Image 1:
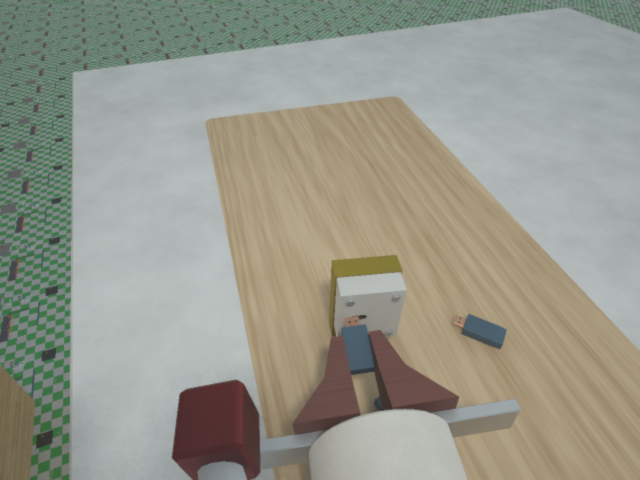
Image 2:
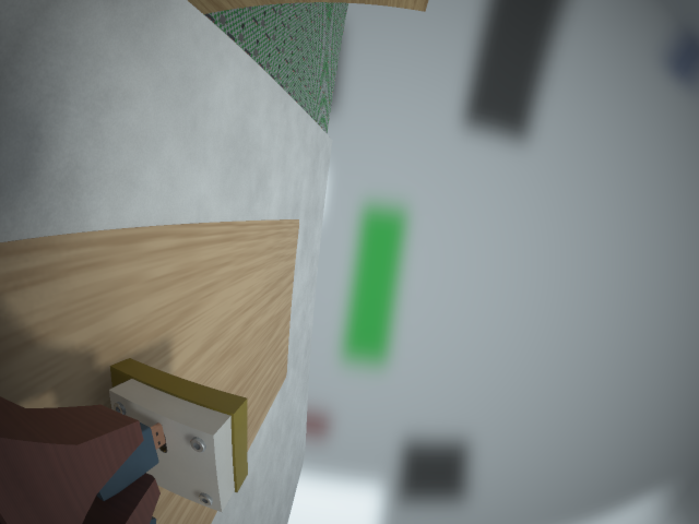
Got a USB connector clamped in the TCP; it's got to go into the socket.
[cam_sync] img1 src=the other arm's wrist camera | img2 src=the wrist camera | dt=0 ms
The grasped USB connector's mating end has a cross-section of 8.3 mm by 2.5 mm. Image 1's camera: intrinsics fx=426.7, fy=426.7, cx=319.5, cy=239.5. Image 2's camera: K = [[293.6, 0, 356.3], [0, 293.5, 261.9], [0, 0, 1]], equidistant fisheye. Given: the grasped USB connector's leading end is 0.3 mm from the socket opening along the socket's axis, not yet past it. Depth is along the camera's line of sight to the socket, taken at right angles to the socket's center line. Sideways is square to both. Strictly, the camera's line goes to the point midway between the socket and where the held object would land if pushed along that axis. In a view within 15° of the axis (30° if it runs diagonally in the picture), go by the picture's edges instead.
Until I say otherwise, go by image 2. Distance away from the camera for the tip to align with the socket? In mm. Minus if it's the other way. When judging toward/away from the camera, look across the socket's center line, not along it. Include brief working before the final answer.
Image 2: tip at [161, 433], socket at [161, 441]
Image 1: tip at [351, 317], socket at [358, 317]
Let g be the gap along the axis, d the offset away from image 2's camera, and s the offset downward in image 2
s ≈ -2.1 mm
In image 2 it looks -2.1 mm out along the axis: 0.79 g + 0.61 d + 0.01 s = -2.1
In image 1 it looks -4.0 mm across the axis (right is positive): 0.6 d + 0.8 s = -4.0
Solving: g = 0.4 mm, d = -3.9 mm
=> 3.9
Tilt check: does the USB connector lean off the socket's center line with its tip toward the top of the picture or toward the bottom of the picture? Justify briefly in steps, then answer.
Tip at [161, 433]
10 mm back along its center line: [142, 445]
If it were straight, that would be at [144, 447]
The difference has a component of 2.8 px toward the top of the picture
At about 3.34 px/mm, that's 2.8 / 3.34 = 0.8 mm
Its tail end leans asin(0.8 / 10) = 5° that way, so its tip points toward the bottom of the picture
=> down
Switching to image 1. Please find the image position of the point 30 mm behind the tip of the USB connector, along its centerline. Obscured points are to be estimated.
[361, 366]
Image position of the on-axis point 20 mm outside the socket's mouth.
[365, 347]
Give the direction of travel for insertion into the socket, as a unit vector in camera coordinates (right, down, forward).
[-0.13, -0.68, 0.72]
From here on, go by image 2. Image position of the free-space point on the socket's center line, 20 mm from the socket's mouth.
[126, 471]
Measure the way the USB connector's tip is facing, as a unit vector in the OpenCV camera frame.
[0.13, 0.02, 0.99]
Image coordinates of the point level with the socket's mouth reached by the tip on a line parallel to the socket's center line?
[162, 432]
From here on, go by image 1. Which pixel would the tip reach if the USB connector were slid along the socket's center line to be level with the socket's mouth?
[351, 317]
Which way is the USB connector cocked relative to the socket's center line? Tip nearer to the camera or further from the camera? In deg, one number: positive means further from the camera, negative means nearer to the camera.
-6
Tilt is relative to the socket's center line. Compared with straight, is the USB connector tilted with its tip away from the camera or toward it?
It's tilted with its tip toward the camera.
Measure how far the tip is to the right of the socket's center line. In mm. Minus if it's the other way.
-4.0
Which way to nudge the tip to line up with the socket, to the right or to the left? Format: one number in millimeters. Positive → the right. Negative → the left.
4.0
